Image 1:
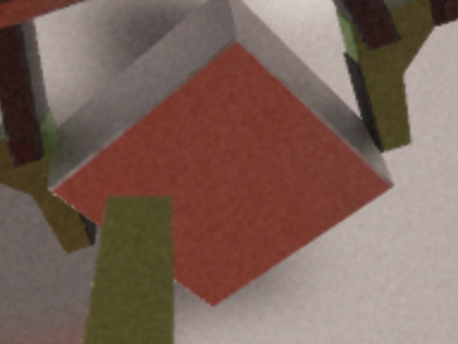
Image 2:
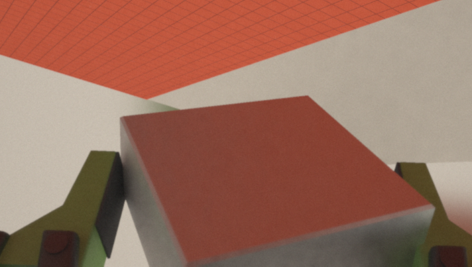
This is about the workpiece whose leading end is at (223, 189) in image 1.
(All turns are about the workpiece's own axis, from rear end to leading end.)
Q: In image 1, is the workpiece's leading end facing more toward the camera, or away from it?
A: toward
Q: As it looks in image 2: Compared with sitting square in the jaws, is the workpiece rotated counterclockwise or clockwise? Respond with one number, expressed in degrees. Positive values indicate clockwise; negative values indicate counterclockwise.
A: -26
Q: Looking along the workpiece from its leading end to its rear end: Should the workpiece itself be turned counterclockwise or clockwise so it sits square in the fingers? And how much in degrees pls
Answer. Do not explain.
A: clockwise, 26°
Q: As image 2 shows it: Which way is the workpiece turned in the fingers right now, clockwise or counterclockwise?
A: counterclockwise
